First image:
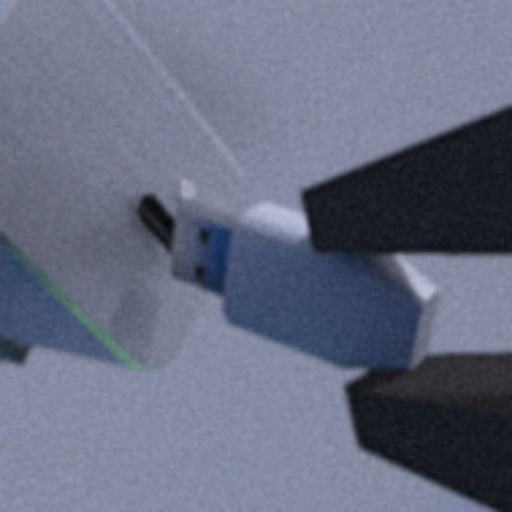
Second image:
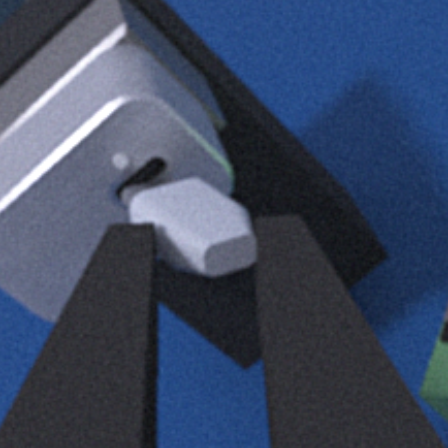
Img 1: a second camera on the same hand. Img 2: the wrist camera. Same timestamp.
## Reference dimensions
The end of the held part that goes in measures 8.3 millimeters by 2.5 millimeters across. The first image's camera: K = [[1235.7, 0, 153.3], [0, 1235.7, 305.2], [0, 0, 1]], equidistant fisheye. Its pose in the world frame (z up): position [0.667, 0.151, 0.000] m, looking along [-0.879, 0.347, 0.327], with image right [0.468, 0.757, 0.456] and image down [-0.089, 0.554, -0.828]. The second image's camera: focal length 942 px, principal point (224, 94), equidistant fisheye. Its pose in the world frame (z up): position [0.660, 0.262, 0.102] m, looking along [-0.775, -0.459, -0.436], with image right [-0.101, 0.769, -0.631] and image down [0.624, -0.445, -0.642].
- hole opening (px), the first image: (164, 227)
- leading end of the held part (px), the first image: (178, 238)
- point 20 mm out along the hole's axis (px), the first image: (338, 248)
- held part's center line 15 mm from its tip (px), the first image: (321, 291)
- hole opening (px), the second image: (141, 178)
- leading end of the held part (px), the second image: (148, 190)
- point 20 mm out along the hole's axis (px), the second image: (161, 257)
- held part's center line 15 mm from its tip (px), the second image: (194, 226)
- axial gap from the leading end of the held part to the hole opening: 2 mm
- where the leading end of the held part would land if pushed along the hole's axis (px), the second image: (146, 182)
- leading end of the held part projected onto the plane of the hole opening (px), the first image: (160, 236)
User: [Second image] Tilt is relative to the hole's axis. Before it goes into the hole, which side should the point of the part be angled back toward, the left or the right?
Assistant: It should be angled back toward the right.
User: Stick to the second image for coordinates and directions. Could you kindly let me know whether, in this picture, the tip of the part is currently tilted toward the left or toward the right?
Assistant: The tip is tilted toward the left.
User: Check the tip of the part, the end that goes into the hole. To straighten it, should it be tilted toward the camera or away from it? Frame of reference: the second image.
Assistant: Toward the camera
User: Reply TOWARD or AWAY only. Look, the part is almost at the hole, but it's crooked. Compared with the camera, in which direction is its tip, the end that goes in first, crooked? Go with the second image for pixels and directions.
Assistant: AWAY
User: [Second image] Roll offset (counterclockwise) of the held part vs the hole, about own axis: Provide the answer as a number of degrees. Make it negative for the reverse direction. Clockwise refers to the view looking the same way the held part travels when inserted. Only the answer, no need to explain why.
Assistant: -38
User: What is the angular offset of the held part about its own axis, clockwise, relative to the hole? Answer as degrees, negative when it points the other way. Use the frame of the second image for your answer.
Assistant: 38
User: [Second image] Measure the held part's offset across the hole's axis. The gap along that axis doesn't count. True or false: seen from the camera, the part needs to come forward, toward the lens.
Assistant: True
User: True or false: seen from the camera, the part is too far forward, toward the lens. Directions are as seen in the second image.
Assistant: False
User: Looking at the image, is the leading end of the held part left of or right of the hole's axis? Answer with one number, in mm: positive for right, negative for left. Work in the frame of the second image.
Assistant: 1
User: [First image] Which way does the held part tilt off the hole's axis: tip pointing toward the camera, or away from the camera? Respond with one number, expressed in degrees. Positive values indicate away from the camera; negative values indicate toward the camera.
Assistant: -14
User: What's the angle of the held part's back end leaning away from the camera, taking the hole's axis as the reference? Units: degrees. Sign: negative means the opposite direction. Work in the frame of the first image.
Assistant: 14
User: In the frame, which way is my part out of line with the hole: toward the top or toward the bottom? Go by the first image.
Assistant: bottom
